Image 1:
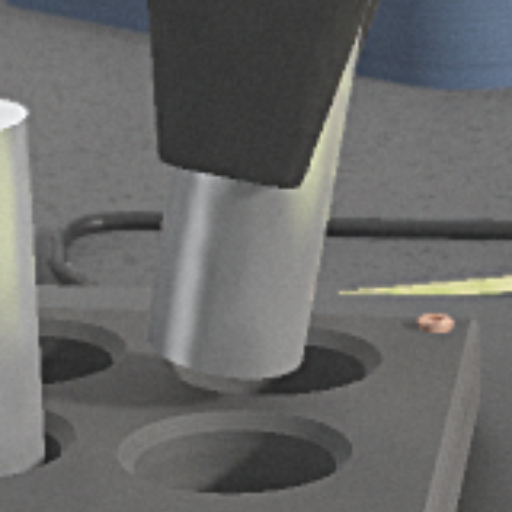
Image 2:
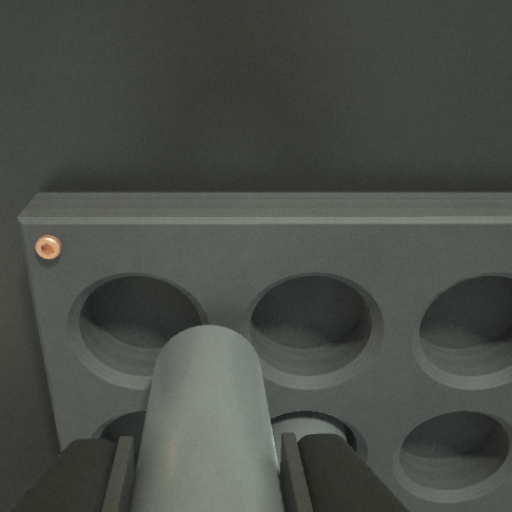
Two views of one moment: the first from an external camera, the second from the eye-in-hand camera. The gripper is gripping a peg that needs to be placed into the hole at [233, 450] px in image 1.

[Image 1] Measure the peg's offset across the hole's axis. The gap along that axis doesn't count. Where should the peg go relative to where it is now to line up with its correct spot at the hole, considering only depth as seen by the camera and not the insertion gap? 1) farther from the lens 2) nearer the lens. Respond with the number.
2
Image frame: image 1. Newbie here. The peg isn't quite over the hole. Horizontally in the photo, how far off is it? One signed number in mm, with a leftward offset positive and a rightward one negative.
+1 mm
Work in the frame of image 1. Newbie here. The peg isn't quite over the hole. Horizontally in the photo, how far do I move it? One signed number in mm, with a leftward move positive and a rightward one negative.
-1 mm
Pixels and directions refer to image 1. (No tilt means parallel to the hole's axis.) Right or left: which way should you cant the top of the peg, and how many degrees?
Left, 10 degrees
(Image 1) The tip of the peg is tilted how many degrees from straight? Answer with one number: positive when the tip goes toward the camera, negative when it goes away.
-5°
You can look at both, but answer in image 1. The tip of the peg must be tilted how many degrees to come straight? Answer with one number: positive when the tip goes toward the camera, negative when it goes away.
+5°
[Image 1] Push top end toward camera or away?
away
